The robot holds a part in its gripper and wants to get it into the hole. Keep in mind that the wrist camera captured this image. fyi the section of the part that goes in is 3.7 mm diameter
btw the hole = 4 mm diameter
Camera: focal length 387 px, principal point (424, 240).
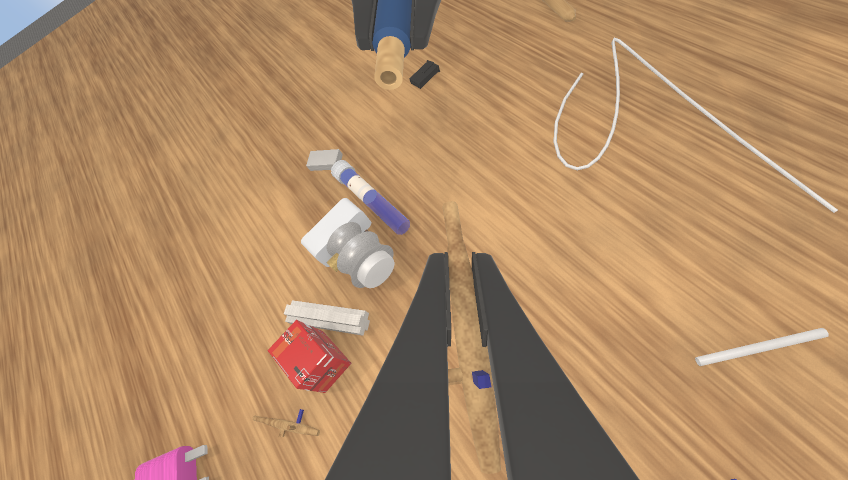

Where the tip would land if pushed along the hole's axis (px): (448, 115)
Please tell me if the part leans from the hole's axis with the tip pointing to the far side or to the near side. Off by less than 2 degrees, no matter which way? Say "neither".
Near side
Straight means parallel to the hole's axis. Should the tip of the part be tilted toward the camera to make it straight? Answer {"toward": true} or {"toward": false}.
{"toward": false}
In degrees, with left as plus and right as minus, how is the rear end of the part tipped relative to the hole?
-9.0°
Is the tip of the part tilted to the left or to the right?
The tip is tilted to the left.
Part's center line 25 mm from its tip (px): (465, 307)
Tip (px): (449, 203)
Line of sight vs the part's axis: 71.0 degrees
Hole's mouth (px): (388, 78)
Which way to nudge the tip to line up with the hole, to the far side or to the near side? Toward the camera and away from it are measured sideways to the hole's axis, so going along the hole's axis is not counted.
Near side
